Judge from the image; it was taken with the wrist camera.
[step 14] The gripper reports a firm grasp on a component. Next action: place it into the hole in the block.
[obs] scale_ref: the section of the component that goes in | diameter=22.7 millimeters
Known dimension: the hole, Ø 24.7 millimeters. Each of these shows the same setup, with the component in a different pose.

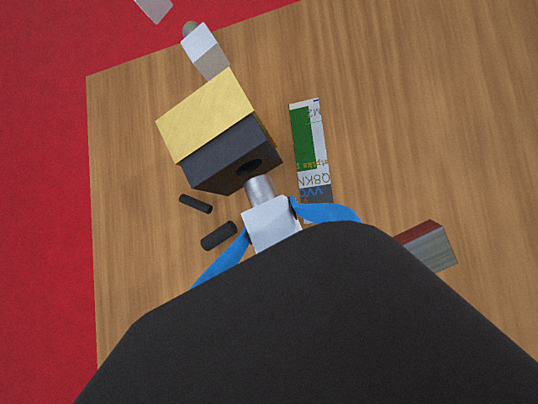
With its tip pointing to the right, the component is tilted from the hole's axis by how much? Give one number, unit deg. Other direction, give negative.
6
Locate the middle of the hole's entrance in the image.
x=249, y=167

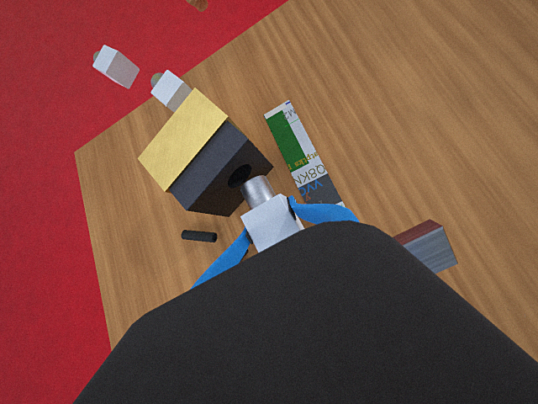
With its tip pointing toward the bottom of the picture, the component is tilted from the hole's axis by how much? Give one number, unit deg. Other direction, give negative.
-17
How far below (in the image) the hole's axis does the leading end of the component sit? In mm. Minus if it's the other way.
-3.5
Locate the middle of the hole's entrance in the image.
x=239, y=176

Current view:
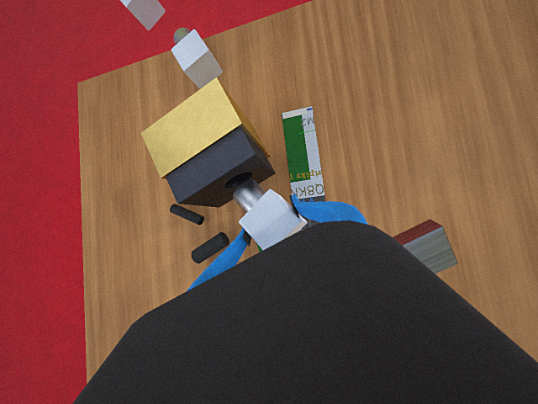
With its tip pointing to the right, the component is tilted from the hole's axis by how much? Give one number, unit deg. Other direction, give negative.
-15
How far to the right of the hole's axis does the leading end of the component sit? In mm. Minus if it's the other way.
0.0
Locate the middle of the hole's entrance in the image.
x=238, y=180

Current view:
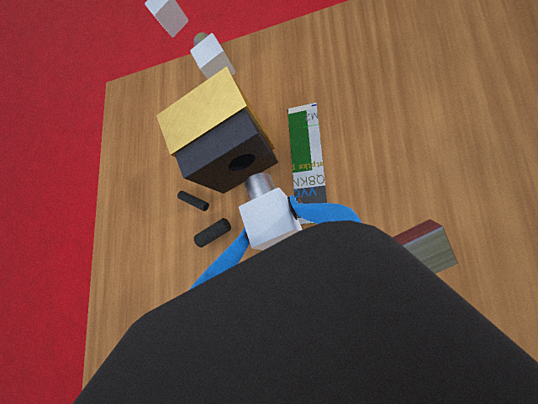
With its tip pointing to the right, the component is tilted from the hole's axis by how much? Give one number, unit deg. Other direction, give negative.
4
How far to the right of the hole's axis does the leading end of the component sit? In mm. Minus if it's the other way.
5.4
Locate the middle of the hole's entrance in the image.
x=241, y=162

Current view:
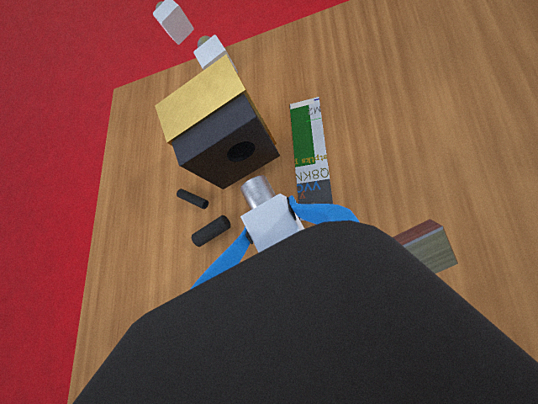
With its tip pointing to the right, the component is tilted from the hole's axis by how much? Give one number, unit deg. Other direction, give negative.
-3
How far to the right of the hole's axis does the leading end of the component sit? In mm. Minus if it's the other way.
-1.9
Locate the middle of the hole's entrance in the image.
x=241, y=152

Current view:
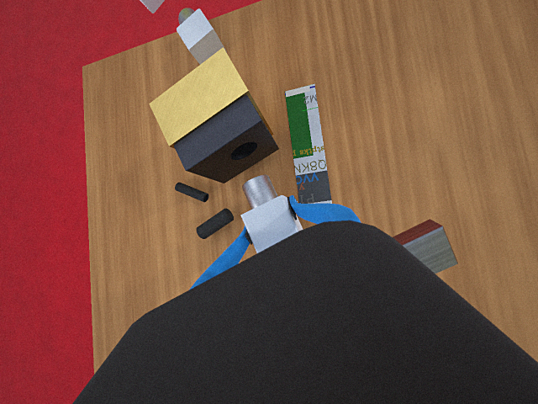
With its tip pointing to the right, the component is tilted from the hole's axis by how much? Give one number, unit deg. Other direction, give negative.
4
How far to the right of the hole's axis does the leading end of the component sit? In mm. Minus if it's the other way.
-3.8
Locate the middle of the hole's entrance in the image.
x=244, y=151

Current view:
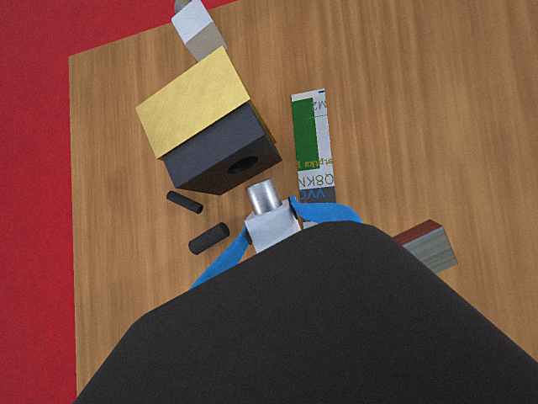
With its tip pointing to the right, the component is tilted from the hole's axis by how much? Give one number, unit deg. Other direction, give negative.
6
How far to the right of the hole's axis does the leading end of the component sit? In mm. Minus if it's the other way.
4.7
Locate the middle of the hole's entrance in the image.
x=243, y=165

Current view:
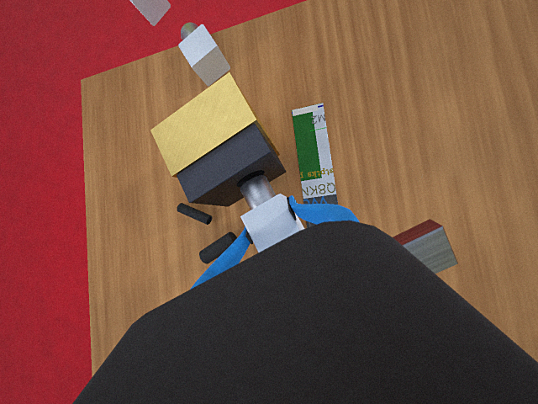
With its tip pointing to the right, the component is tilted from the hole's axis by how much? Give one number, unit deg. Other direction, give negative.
0
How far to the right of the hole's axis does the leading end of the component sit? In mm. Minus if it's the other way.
0.0
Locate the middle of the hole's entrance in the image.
x=250, y=178
